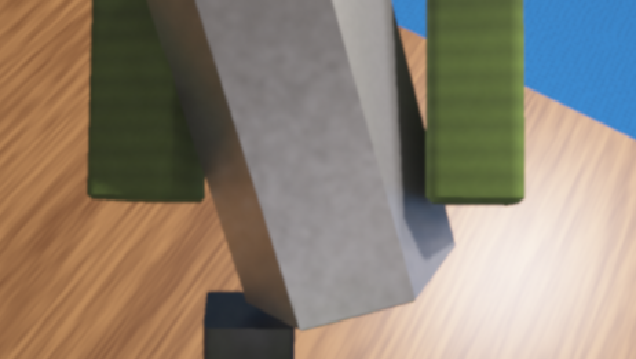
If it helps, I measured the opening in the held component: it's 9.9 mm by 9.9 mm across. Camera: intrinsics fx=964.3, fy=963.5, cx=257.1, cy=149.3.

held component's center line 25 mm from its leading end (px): [283, 50]

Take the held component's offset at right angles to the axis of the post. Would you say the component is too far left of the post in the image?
No
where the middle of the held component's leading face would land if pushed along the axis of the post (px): [349, 313]
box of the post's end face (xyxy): [202, 290, 295, 329]
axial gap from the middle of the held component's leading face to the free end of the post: 4 mm

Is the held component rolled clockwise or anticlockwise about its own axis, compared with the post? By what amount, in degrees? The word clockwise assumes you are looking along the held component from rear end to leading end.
clockwise, 1°
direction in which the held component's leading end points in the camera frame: [0.29, 0.92, 0.26]
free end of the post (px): [249, 309]
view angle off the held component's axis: 66°

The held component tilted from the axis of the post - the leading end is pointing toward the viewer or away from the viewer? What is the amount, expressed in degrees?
away, 1°

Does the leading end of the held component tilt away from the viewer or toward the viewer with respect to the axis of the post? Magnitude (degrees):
away, 1°

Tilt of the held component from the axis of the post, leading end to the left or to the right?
right

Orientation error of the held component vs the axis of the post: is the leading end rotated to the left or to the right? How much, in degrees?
right, 18°
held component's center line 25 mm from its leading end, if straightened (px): [361, 39]
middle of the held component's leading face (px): [350, 276]
